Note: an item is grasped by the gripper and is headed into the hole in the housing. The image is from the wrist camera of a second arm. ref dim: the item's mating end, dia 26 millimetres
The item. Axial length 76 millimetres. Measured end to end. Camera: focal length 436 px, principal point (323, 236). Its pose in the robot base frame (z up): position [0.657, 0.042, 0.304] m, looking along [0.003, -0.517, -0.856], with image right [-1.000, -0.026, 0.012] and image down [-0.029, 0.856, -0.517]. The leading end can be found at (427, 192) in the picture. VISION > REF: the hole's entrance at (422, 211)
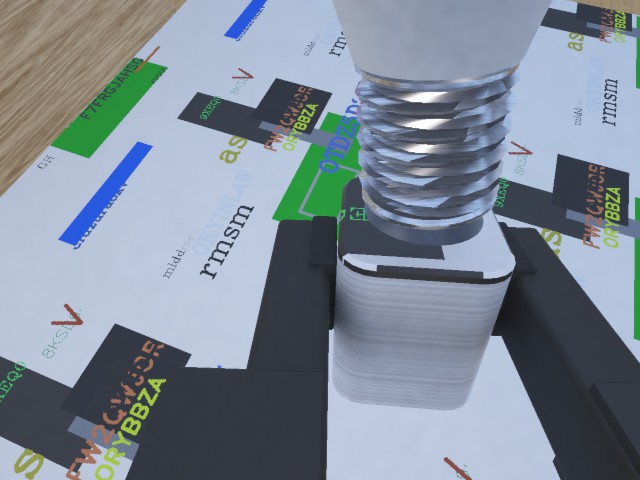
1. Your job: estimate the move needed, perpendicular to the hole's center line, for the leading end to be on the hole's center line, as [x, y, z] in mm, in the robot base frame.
[-3.5, -13.0, -5.9]

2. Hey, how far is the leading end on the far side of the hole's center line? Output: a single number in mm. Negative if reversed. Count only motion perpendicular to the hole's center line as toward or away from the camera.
-14.7

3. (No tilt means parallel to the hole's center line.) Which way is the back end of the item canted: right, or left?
It's canted left.

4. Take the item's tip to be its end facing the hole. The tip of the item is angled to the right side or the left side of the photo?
It is angled to the right side.

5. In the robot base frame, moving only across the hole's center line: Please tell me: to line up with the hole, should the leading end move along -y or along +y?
-y

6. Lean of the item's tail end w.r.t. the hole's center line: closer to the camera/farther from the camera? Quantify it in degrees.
closer, 5°

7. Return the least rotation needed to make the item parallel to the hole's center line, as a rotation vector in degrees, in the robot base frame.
[4, -6, -3]

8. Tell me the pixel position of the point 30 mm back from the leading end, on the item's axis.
(437, 23)

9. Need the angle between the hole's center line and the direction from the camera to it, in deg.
60°

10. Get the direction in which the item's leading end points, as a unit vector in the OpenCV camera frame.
[0.09, 0.78, 0.61]

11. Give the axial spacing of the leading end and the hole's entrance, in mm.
12.9 mm

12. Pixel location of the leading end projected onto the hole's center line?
(431, 161)

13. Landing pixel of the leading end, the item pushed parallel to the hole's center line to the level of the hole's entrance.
(417, 246)

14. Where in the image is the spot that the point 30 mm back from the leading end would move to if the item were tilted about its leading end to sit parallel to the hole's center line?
(457, 20)
